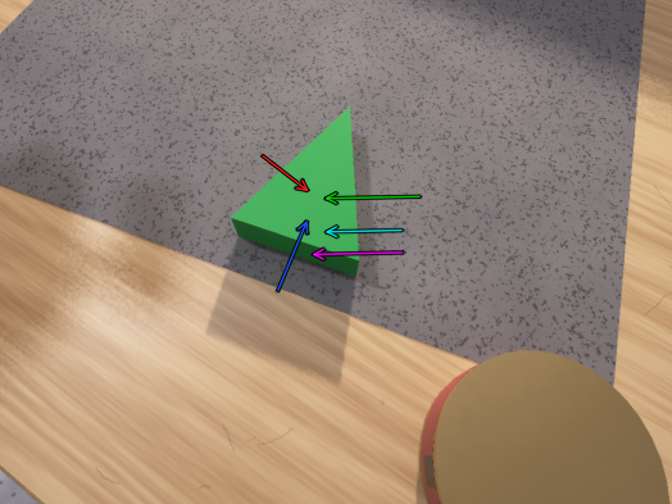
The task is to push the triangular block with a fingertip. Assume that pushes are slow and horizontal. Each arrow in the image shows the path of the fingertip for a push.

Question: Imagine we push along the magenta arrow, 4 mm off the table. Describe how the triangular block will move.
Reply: It slides, and turns clockwise by about 50° (seen from above).
